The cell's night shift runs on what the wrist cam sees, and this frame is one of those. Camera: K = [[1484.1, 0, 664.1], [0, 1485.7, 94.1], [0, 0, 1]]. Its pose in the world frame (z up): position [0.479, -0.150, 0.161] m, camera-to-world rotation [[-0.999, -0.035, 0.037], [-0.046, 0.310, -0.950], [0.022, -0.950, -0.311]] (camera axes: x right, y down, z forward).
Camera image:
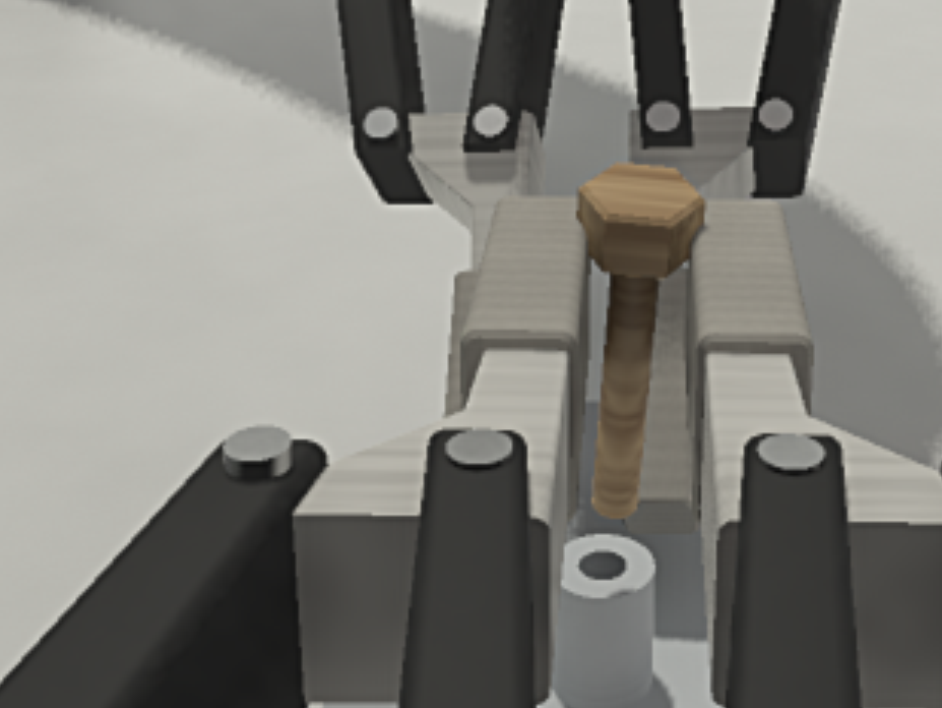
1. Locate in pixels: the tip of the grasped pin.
(614, 502)
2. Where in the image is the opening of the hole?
(602, 565)
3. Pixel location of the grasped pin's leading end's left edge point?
(591, 501)
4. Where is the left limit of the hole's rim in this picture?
(578, 565)
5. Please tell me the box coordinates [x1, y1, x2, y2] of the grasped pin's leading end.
[591, 486, 637, 518]
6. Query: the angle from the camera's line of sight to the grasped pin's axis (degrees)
48
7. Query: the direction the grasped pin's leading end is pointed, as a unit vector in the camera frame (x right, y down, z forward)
[-0.08, 0.89, 0.45]
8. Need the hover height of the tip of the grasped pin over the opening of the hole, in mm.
10.5
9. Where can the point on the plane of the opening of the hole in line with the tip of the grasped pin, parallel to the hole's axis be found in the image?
(613, 585)
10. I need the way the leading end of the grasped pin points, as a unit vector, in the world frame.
[0.07, -0.15, -0.99]
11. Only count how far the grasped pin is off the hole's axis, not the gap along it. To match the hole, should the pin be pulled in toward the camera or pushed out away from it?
Pushed out
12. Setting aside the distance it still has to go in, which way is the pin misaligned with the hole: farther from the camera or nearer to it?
Nearer
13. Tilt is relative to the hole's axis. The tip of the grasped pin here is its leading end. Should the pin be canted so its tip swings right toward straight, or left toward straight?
Right
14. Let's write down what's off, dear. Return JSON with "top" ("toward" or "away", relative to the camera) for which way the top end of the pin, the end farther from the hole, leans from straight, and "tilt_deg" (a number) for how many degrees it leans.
{"top": "toward", "tilt_deg": 9}
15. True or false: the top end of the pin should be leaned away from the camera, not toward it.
True
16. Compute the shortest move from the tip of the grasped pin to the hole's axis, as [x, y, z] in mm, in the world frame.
[1.5, -3.5, 0.0]
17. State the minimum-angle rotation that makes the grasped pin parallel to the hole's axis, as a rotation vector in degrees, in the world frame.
[9, 4, 0]
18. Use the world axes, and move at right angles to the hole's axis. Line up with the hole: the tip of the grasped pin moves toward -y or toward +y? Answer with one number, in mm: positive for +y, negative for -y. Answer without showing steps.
-3.5
